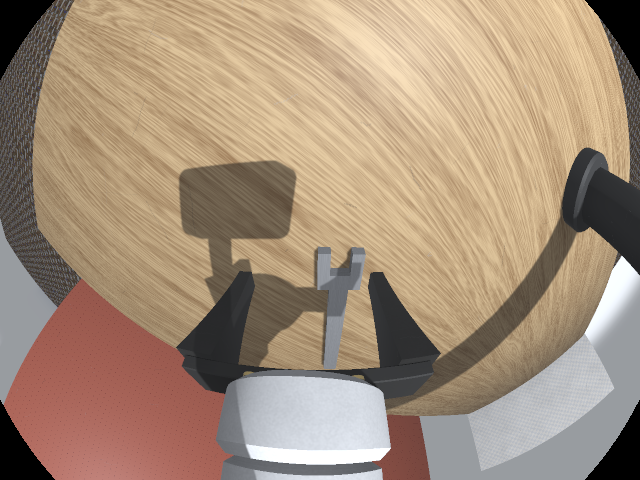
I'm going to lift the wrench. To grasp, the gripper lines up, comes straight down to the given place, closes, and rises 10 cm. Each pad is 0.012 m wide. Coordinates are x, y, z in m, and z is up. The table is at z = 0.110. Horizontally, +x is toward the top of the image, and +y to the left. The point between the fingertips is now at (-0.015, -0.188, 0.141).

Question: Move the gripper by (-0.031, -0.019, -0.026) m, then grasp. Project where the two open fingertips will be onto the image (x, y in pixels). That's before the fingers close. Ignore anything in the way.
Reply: (293, 287) and (382, 286)

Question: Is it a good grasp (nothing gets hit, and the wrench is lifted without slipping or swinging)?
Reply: Yes.

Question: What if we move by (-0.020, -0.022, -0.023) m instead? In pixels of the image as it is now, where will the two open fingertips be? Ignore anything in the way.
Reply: (296, 279) and (389, 278)

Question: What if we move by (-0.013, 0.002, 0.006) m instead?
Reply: (251, 300) and (363, 302)

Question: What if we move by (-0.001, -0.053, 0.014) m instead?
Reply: (347, 299) and (456, 292)

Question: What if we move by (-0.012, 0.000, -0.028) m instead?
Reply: (265, 265) and (360, 265)

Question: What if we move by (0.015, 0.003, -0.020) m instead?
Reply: (252, 238) and (362, 238)
